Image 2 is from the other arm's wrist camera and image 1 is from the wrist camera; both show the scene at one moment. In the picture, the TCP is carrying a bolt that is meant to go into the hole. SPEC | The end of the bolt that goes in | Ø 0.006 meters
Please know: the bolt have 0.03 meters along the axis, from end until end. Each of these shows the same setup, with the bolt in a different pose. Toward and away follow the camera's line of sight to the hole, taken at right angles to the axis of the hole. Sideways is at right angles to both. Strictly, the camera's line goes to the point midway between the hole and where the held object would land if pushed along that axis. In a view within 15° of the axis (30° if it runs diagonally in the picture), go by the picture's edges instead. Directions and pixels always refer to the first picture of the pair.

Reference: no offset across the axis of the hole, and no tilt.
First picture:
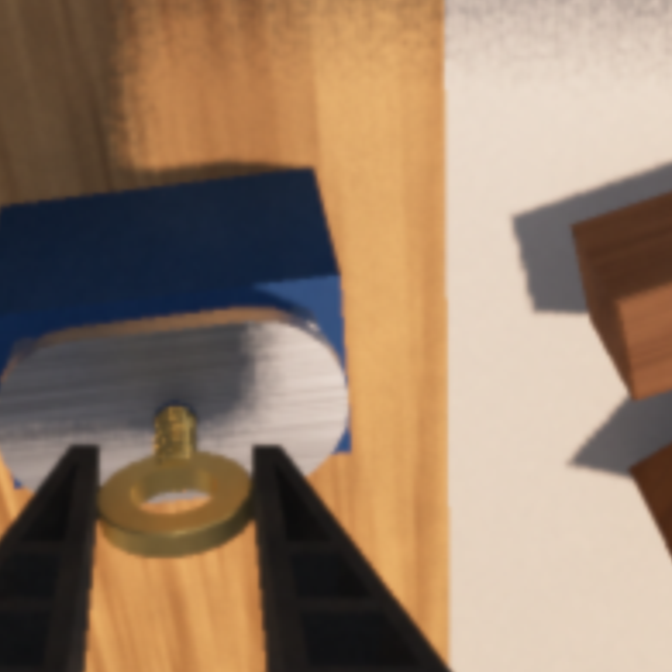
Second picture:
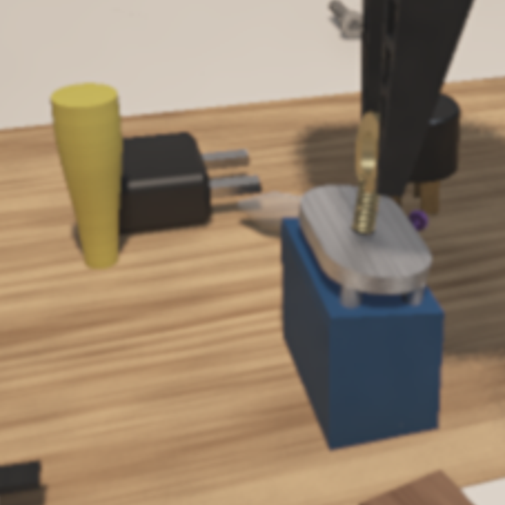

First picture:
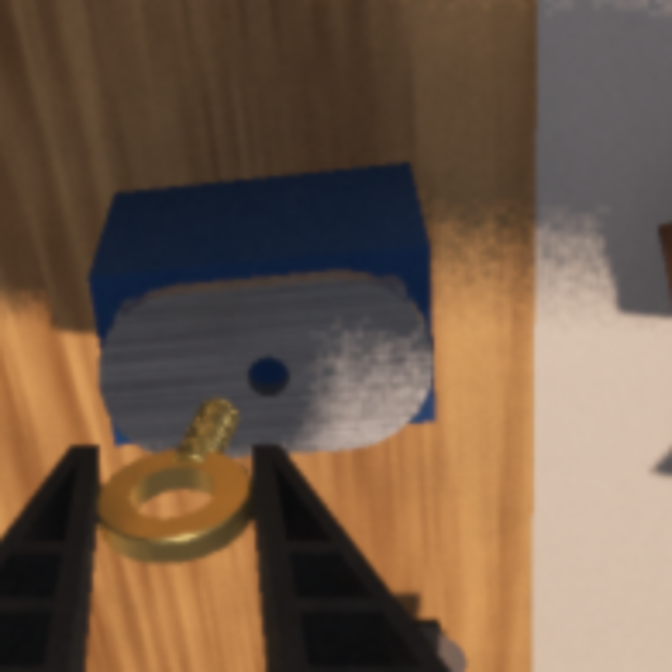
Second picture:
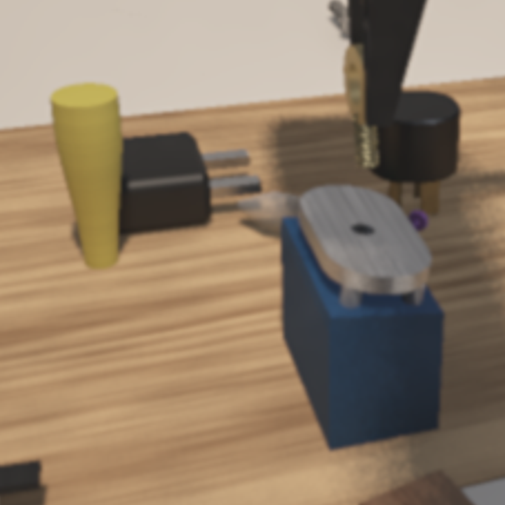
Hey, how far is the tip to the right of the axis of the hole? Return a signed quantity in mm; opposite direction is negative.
-6
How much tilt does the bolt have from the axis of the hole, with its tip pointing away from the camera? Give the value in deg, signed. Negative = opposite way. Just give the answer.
-11

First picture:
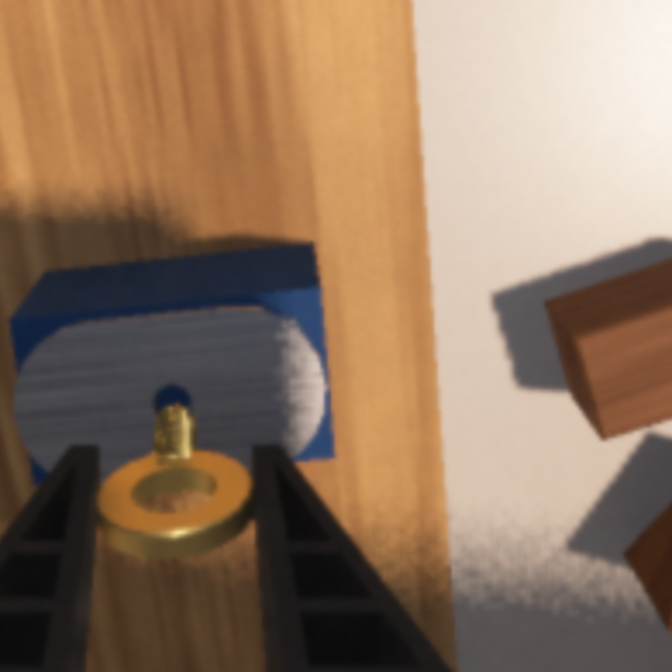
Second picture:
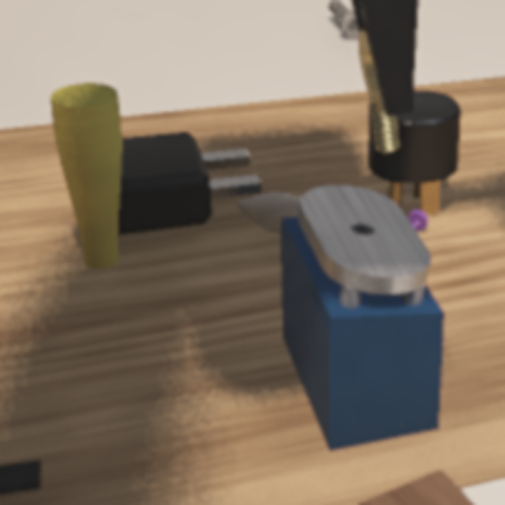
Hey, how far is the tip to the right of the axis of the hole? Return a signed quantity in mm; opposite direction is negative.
3
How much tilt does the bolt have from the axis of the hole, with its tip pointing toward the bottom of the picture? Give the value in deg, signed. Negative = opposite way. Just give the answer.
-16
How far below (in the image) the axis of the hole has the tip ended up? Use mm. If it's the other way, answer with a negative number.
-2

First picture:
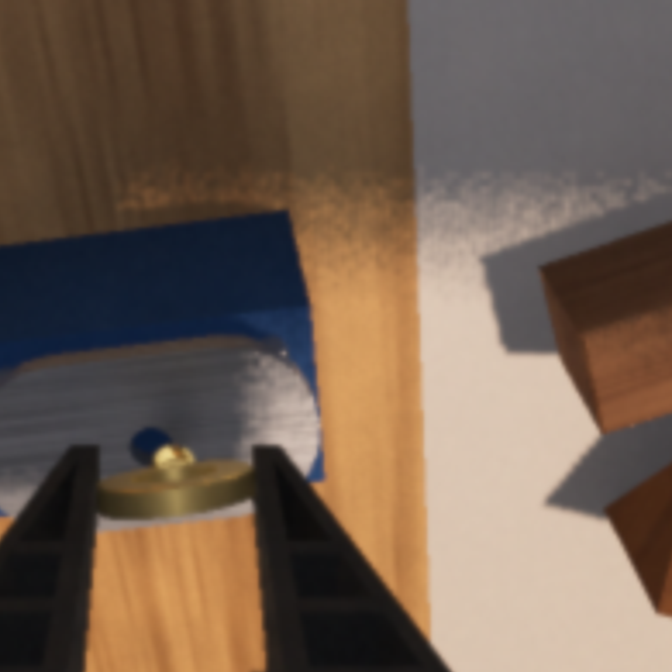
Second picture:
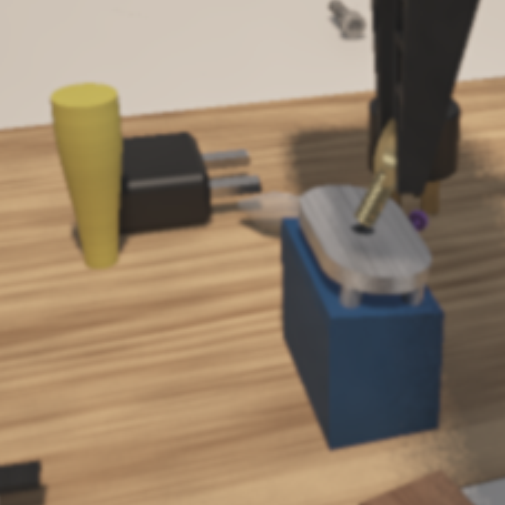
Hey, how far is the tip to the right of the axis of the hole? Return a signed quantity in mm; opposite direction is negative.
3
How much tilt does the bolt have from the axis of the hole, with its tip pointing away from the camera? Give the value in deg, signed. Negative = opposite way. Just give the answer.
19
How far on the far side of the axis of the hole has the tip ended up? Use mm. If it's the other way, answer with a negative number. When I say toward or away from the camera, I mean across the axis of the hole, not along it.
1

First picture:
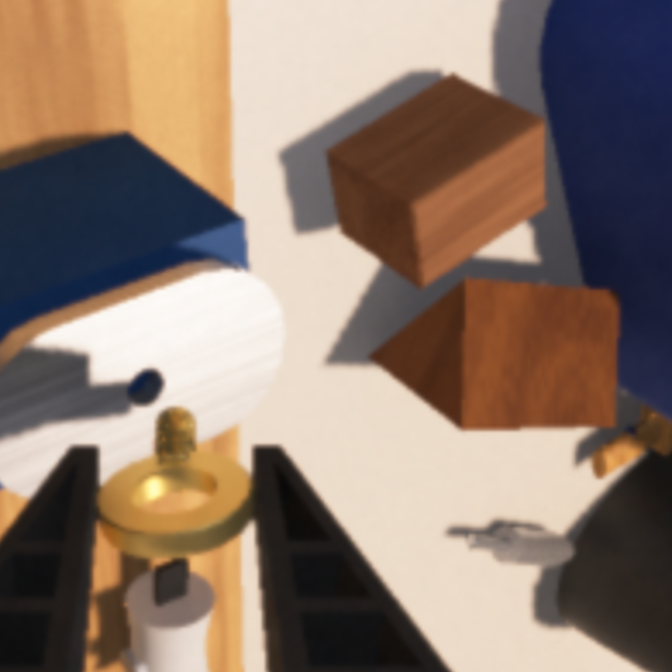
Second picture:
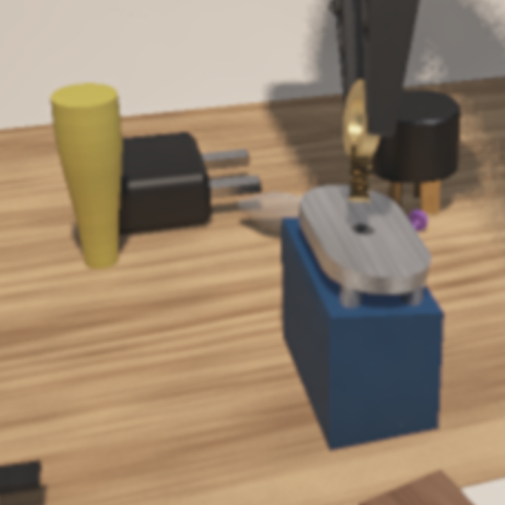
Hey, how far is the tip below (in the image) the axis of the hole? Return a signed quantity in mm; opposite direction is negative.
1
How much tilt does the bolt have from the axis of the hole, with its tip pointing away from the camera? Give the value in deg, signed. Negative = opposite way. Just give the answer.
23
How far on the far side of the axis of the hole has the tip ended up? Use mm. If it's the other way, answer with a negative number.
2

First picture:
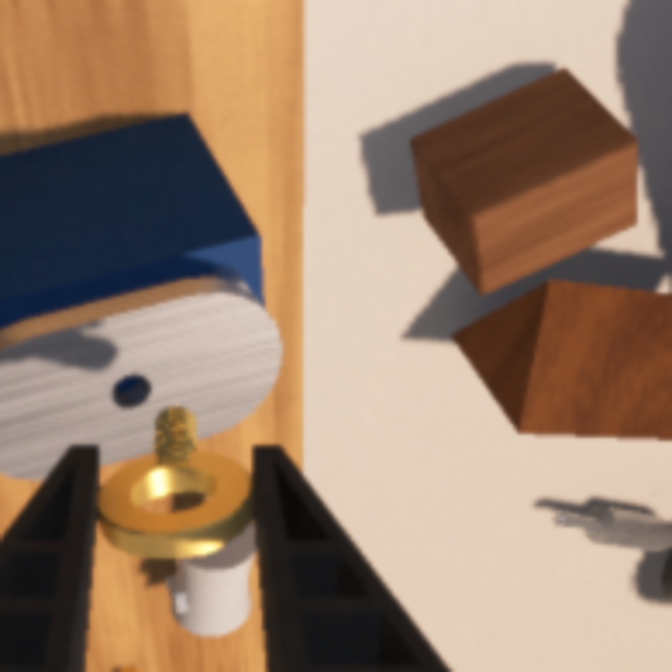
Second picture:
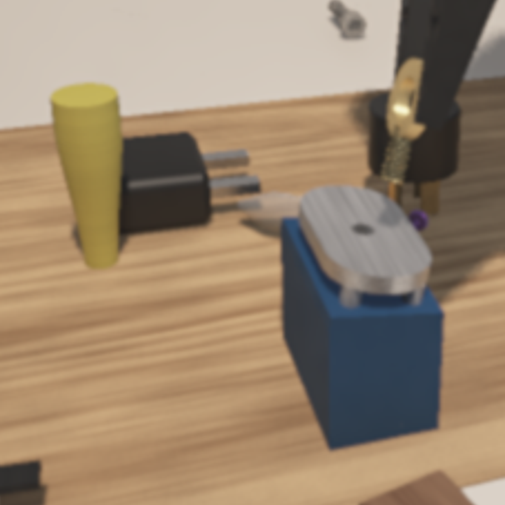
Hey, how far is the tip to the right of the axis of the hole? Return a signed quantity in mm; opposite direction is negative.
4
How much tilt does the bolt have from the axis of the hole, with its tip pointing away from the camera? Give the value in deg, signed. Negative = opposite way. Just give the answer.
15
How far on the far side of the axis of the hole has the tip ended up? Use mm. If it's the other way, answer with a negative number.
-4
